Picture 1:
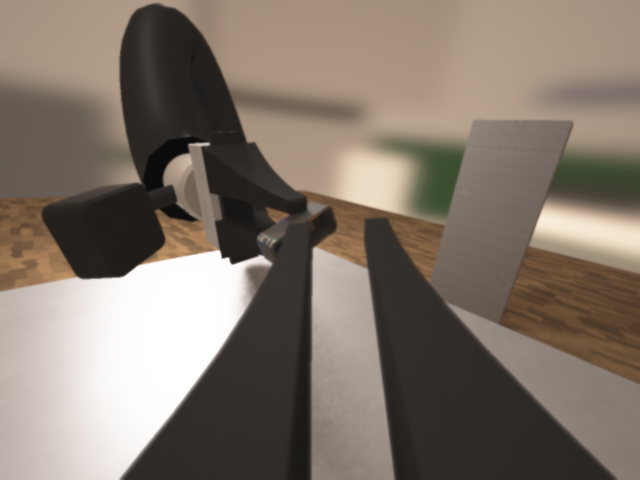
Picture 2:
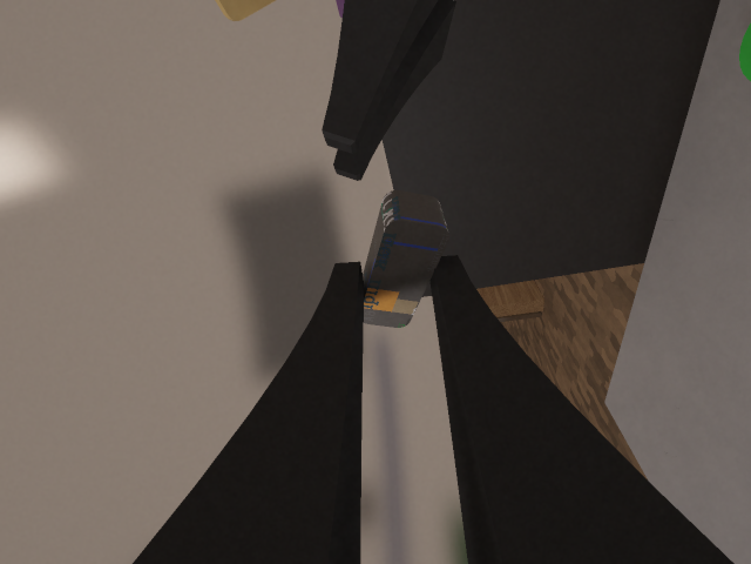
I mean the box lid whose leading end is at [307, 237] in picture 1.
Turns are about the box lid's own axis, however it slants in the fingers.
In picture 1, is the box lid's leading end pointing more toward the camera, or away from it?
toward
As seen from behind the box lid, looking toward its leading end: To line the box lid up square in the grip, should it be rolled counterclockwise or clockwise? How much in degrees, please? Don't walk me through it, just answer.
counterclockwise, 17.6°
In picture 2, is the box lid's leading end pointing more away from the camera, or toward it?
away
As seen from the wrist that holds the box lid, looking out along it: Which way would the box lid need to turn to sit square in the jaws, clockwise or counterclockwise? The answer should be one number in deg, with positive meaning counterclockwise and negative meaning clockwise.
+17.6
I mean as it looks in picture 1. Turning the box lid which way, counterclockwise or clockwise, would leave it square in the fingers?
clockwise
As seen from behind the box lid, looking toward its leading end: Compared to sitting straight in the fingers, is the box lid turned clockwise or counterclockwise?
clockwise
